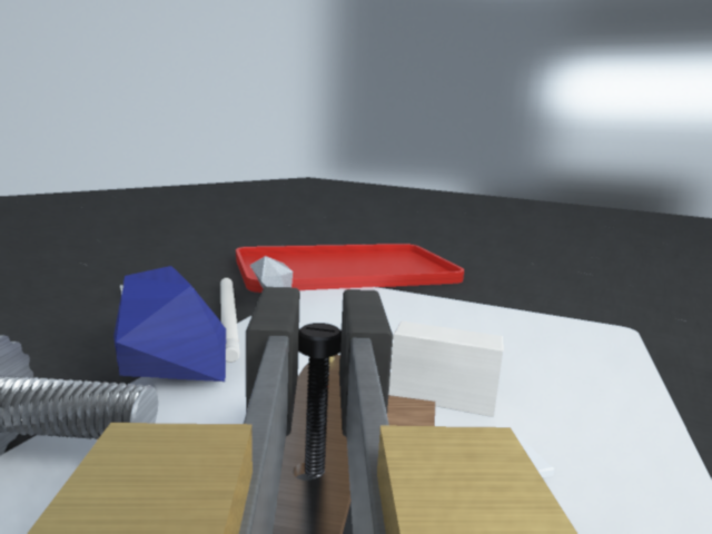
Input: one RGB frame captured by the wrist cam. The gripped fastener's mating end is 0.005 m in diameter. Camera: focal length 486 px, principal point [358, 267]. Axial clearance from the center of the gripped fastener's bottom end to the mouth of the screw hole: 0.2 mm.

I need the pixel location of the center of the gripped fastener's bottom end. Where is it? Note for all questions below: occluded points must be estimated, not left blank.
[314, 471]
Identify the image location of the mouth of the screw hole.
[306, 471]
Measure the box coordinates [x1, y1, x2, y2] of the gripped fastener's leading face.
[304, 464, 324, 478]
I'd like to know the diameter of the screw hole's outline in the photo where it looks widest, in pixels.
27 px
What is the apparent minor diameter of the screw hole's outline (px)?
18 px
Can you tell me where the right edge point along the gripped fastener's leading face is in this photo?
[324, 471]
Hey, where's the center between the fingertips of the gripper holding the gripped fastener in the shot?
[320, 333]
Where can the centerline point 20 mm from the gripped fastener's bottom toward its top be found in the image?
[317, 394]
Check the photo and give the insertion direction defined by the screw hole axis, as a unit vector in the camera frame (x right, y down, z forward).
[-0.05, 0.97, 0.25]
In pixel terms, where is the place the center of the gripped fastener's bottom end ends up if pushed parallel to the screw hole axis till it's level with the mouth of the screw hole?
[314, 471]
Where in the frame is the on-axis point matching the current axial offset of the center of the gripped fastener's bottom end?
[306, 470]
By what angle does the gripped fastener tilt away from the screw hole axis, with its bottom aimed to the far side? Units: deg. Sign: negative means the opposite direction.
0
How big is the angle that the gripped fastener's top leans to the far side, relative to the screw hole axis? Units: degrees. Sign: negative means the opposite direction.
0
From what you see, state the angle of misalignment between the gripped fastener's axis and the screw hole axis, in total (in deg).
0°
